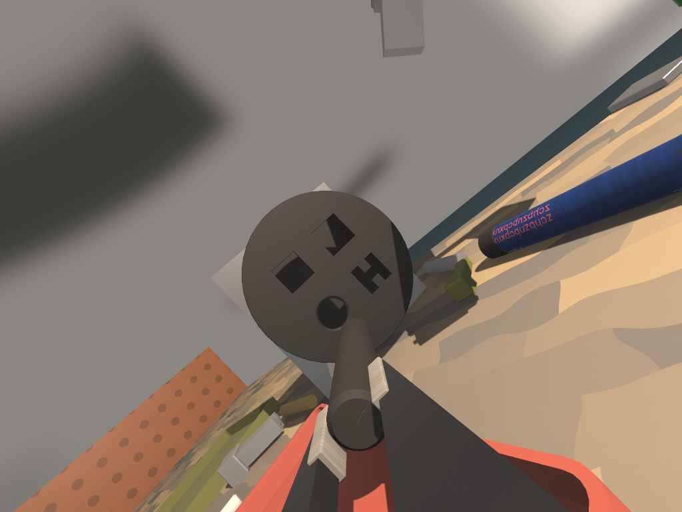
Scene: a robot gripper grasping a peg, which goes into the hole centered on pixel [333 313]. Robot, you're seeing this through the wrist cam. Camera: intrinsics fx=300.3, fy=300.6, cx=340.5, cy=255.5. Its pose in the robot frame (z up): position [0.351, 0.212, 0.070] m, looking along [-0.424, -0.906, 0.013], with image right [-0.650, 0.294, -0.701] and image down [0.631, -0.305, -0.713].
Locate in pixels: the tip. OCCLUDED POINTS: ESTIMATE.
[355, 332]
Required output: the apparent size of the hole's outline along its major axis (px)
31 px
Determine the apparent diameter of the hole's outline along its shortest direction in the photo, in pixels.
30 px
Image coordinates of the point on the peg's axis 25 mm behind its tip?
[355, 344]
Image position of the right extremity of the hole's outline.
[348, 313]
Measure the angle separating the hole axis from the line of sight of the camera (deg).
11 deg
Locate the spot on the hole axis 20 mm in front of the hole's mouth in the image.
[339, 312]
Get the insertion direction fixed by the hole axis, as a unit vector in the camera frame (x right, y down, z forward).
[-0.20, 0.22, 0.95]
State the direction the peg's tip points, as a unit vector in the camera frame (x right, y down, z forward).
[0.04, -0.03, 1.00]
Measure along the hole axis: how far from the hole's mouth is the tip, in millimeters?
Unclear when looking along the axis: probably 0 to 16 mm. A side view would help.
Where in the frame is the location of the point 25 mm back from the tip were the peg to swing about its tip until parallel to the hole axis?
[366, 333]
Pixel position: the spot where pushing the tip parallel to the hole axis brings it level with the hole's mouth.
[353, 332]
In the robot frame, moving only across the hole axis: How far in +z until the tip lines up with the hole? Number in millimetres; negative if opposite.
19.0
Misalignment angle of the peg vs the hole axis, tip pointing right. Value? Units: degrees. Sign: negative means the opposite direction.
14
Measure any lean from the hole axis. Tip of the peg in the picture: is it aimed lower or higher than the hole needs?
higher
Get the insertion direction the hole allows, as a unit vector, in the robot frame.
[-0.13, -0.99, 0.00]
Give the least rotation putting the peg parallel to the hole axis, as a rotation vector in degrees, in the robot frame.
[0, 0, 20]
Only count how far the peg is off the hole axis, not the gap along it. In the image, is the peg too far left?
No
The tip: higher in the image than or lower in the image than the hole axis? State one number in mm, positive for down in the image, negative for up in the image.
12.7
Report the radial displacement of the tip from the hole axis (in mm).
19.0 mm
